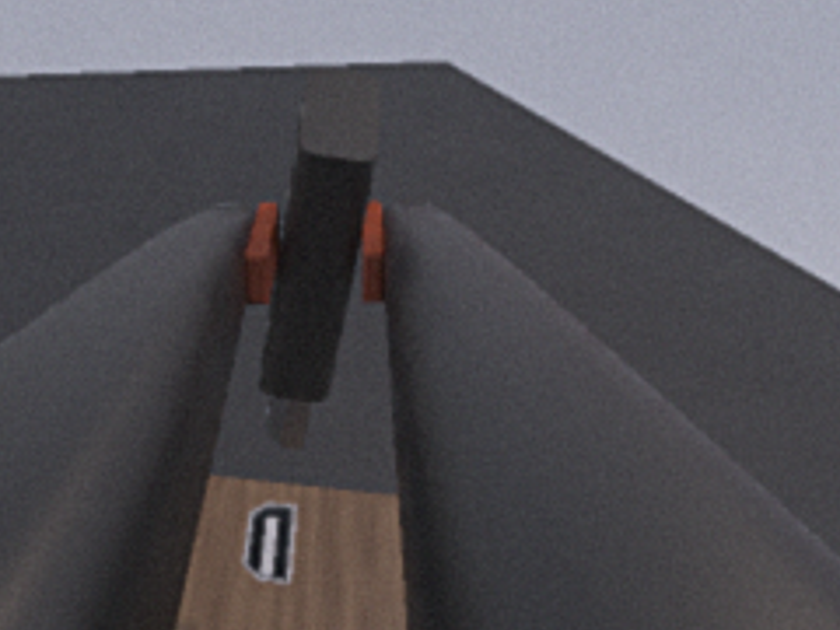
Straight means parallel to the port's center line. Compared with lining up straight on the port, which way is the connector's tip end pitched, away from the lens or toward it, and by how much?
Away from the lens, 11°
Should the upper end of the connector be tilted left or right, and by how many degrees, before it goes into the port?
Left, 2 degrees
